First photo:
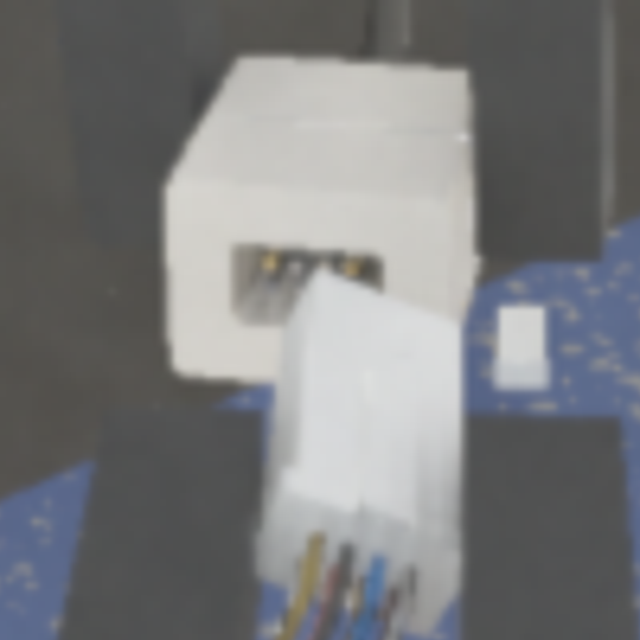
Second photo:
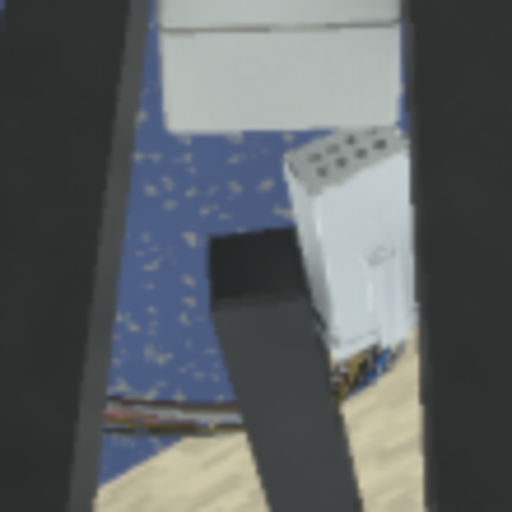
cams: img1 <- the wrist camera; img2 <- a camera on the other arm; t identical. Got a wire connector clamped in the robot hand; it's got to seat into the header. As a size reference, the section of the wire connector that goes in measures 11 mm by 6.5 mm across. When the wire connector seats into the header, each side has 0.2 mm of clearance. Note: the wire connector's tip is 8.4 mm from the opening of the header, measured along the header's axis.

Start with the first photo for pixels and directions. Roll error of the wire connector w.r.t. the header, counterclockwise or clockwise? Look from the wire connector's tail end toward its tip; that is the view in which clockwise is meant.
Clockwise

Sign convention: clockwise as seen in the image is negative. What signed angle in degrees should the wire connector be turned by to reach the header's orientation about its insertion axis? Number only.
24

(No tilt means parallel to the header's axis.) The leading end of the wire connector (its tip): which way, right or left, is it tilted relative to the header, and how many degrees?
Left, 8°

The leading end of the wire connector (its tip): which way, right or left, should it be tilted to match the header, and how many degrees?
Right, 8°

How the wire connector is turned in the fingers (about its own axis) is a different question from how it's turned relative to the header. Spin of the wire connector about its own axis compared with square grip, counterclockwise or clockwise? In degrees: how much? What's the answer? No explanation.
Clockwise, 24°

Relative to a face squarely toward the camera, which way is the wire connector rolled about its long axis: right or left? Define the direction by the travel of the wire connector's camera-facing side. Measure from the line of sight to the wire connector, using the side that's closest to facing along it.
Right

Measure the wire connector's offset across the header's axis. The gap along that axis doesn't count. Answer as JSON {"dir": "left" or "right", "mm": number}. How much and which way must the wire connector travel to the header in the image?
{"dir": "left", "mm": 5.3}

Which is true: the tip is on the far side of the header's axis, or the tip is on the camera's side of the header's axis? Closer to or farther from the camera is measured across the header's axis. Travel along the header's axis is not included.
Camera's side

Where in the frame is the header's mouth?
(307, 289)

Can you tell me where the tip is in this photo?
(371, 331)

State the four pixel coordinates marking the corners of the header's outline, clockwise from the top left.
(229, 241), (384, 254), (383, 336), (232, 323)

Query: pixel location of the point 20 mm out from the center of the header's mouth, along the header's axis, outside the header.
(250, 433)

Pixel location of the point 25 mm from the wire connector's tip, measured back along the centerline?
(357, 563)

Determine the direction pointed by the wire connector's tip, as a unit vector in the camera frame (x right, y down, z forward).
[0.03, -0.62, 0.78]

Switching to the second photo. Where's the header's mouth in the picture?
(279, 72)

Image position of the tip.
(346, 151)

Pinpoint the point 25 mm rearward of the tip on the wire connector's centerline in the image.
(375, 312)

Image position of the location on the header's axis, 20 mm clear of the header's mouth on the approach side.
(283, 227)

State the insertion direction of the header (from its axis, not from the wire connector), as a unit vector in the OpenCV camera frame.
[0.00, -0.83, -0.55]

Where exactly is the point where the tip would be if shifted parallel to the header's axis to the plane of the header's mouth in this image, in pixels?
(347, 82)

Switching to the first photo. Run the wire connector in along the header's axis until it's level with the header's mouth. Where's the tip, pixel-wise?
(390, 274)

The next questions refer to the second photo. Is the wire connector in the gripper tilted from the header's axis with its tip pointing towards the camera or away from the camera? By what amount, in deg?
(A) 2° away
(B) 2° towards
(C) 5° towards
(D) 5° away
C

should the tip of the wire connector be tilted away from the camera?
yes

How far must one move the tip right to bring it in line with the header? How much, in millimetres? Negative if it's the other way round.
-6.2

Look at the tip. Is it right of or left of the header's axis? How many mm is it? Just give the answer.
Right, 6.2 mm
